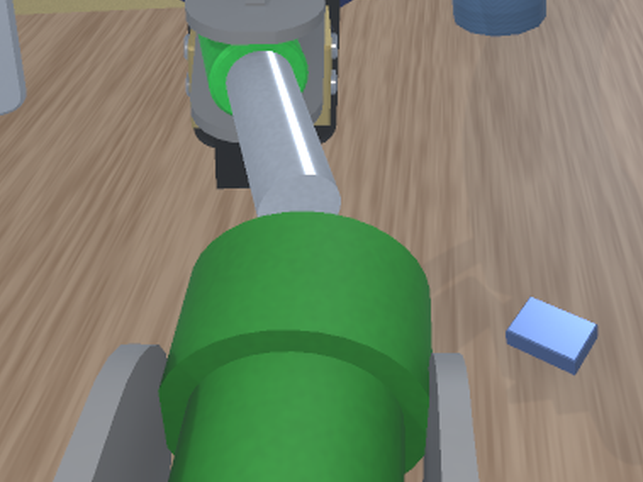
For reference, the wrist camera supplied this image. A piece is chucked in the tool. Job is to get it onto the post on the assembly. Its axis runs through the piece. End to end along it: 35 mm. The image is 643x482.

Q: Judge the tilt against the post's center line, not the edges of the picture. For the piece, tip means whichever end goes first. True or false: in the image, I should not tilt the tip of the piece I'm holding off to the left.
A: False
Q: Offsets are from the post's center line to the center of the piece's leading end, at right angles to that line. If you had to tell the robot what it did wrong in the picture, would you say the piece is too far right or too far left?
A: I'd say it's too far left.
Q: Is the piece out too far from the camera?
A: No
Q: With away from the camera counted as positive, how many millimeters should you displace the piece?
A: 10.4 mm
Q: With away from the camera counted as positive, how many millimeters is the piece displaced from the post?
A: -10.4 mm
